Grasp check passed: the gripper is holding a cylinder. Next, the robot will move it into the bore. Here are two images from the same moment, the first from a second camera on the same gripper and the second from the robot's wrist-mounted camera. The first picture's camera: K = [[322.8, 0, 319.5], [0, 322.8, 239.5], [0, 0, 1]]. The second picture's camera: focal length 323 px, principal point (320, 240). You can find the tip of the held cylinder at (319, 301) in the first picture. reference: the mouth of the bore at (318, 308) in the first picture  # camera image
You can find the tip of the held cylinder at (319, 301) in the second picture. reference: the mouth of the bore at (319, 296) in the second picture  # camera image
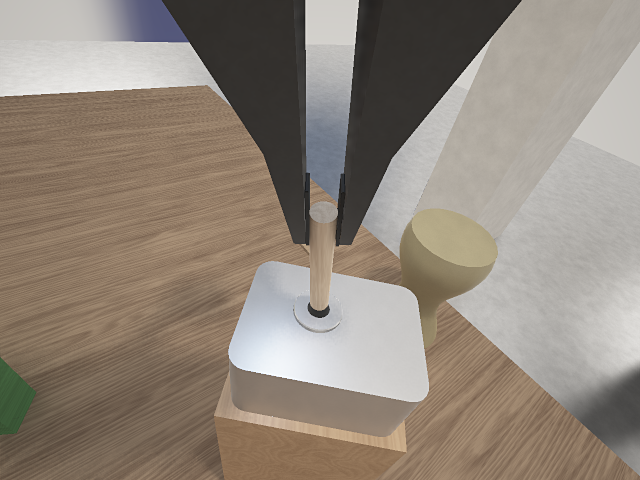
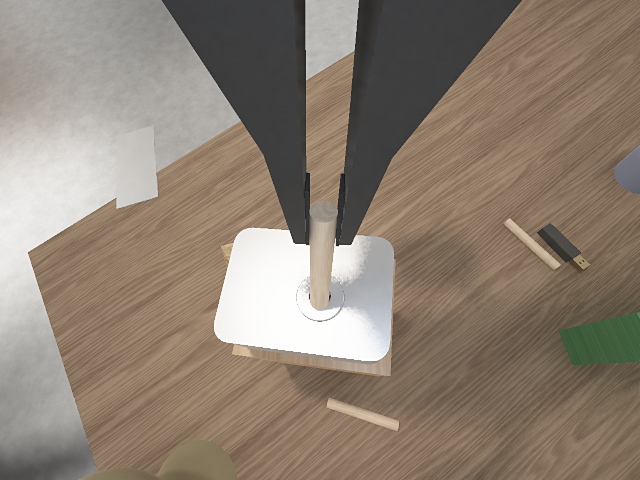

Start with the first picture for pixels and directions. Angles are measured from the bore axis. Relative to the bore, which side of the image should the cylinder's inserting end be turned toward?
Left

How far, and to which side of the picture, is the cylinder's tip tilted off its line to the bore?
5° to the right

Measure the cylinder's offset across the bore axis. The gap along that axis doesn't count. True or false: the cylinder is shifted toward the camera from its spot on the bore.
False

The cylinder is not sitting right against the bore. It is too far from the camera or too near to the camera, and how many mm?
Too far from the camera, by 2.4 mm.

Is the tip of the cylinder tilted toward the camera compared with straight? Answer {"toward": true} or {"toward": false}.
{"toward": false}

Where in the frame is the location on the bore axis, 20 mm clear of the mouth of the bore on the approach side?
(326, 277)

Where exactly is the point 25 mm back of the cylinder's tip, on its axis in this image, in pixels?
(320, 272)

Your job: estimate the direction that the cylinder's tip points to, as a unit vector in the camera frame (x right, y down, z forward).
[-0.02, 0.58, 0.82]

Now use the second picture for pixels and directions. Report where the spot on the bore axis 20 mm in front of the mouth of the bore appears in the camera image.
(313, 283)

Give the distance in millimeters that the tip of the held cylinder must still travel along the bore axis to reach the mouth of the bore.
1.1 mm

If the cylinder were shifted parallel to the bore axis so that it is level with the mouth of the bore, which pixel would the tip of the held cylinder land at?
(319, 301)

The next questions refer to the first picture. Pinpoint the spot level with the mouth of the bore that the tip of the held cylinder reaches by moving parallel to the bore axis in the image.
(318, 303)

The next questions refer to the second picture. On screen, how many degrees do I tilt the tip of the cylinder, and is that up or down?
12°, up

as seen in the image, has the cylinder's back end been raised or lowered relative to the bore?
it's been raised.
